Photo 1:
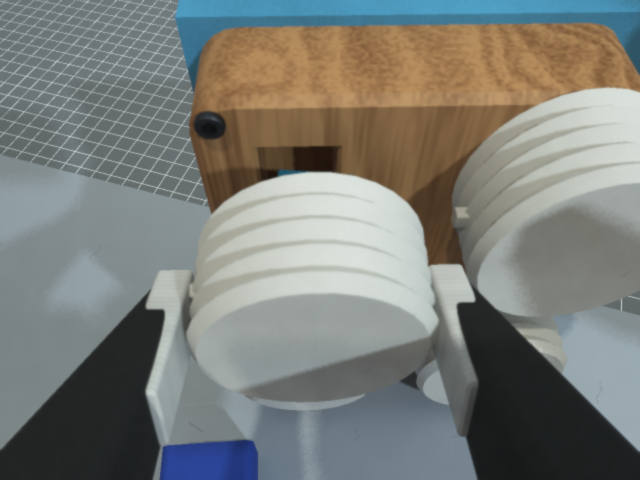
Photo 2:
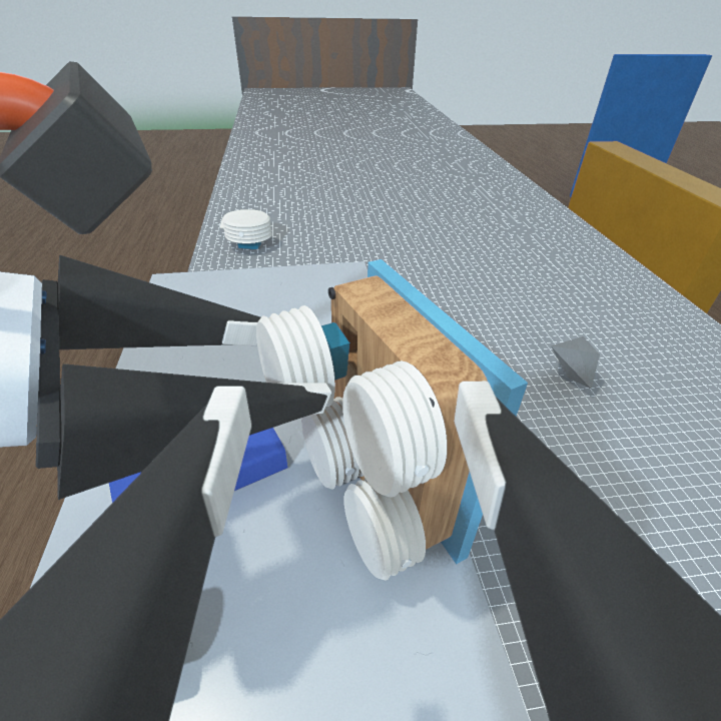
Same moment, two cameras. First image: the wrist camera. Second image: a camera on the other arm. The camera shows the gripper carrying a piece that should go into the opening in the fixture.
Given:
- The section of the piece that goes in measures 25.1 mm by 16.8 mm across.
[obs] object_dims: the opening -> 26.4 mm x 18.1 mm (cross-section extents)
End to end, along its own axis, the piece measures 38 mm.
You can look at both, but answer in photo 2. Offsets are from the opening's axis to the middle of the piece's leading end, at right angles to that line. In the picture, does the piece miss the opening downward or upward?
It misses downward in the picture.

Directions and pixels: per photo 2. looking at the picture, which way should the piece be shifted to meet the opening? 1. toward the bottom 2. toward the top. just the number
2

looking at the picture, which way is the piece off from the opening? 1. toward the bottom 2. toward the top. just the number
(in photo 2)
1

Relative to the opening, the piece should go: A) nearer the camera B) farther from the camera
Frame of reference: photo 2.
B

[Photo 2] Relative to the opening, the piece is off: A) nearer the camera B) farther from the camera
A

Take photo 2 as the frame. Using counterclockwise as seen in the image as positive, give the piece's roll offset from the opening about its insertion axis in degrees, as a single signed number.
-8

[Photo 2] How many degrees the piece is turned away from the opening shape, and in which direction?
8° clockwise

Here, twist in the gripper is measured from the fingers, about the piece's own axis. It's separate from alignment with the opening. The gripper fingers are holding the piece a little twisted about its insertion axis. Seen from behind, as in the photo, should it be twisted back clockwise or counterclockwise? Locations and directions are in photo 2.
Counterclockwise

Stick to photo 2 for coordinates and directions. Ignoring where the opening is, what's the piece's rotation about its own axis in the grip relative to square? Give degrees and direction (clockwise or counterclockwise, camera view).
8° clockwise

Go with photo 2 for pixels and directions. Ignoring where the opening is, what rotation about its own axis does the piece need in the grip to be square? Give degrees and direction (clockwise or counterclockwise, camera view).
8° counterclockwise
